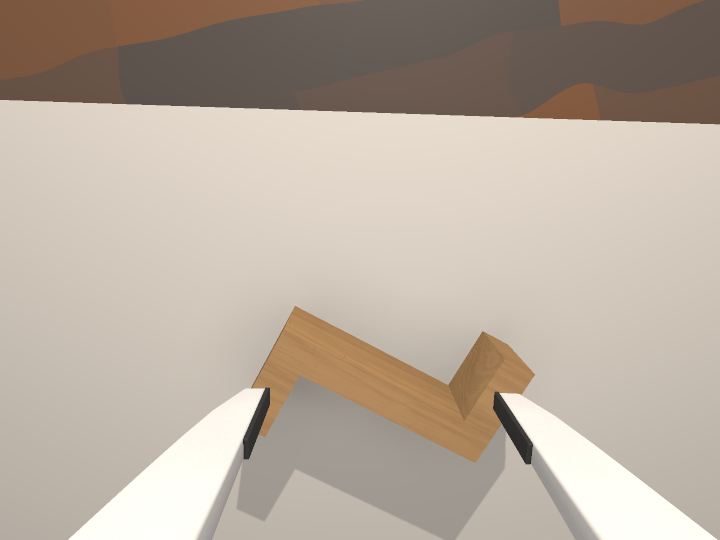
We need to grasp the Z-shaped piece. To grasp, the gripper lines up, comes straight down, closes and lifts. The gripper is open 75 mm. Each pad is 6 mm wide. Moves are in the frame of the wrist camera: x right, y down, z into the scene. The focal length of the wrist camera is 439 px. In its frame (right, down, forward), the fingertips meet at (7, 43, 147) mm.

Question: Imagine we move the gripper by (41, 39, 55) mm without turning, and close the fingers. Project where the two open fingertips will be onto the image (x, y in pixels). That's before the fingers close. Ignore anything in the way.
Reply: (384, 445) and (546, 448)

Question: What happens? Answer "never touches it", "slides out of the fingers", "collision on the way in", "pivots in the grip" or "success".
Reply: slides out of the fingers

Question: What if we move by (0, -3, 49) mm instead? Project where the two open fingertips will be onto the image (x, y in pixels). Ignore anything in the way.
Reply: (292, 357) and (460, 360)
